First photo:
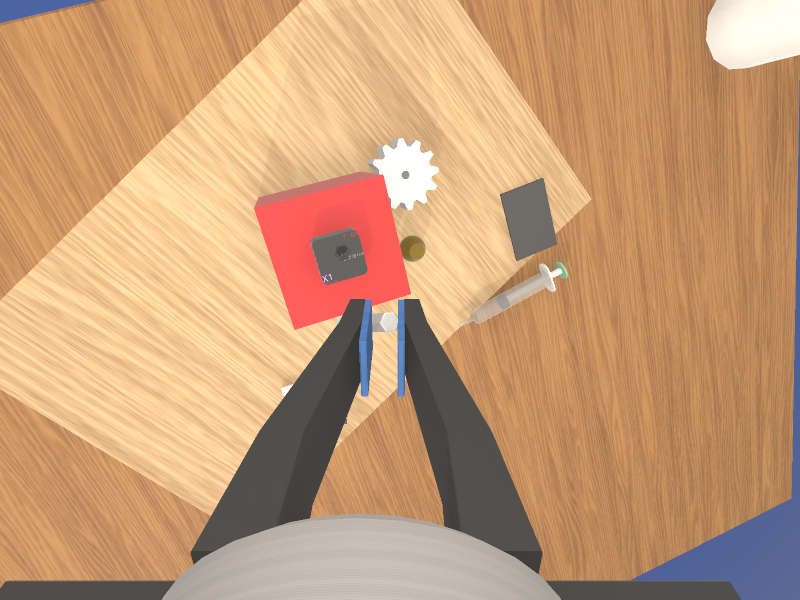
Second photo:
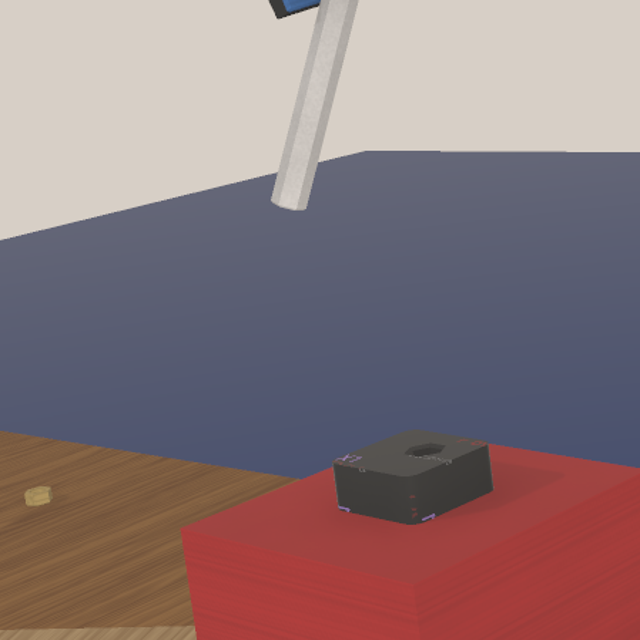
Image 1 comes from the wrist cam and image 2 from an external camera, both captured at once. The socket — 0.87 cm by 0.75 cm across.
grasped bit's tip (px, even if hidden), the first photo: (343, 323)
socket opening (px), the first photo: (342, 252)
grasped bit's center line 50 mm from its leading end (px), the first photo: (380, 322)
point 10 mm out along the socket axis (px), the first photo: (345, 255)
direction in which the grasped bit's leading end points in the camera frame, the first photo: [-0.40, 0.05, 0.91]
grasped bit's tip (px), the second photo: (288, 206)
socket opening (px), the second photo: (424, 449)
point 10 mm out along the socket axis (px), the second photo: (420, 410)
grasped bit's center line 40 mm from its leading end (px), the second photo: (329, 40)
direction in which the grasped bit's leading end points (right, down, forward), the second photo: [-0.26, 0.96, 0.12]
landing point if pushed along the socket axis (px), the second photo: (322, 467)
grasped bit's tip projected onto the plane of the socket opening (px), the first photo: (328, 289)
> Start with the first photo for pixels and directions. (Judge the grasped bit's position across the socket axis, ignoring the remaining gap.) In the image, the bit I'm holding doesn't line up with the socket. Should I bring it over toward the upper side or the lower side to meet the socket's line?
upper
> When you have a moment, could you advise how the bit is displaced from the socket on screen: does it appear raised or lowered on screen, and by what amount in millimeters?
Lowered, 23 mm
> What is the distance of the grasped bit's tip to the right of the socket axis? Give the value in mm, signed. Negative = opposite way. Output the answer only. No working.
-9
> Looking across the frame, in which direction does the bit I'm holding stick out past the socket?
To the left.
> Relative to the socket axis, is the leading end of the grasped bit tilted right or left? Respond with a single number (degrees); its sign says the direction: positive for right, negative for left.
-10
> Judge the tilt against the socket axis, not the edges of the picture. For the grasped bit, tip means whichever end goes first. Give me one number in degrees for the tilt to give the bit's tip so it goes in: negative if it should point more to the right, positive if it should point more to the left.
-10°
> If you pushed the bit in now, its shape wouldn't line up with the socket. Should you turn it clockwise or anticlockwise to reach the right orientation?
Turn it anticlockwise.
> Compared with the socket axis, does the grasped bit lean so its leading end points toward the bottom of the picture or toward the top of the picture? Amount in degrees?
down, 18°
